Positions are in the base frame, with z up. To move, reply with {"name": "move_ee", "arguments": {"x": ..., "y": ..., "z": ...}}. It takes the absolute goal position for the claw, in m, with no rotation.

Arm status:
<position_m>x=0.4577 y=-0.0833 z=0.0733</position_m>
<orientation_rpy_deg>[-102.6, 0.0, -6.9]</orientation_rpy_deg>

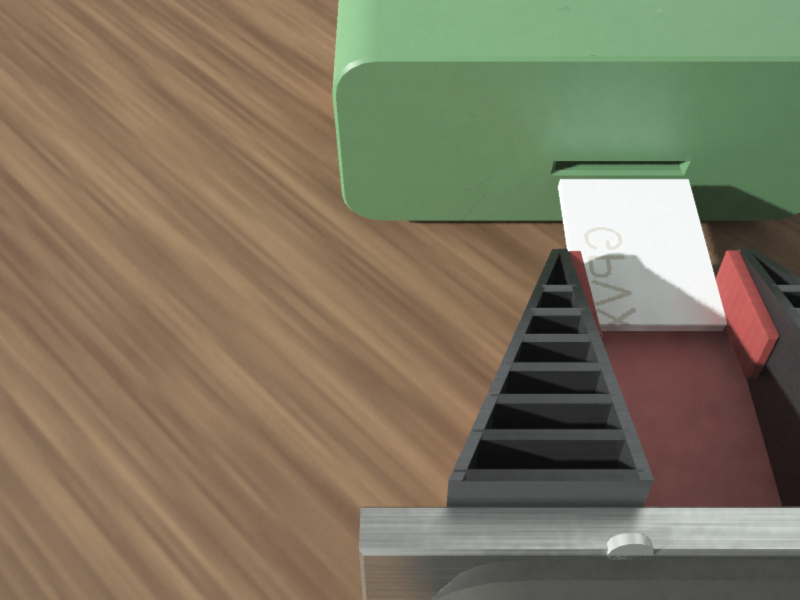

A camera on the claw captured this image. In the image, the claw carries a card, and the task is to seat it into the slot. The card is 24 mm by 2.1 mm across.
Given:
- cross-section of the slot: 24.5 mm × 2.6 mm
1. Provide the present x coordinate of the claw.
0.4577 m
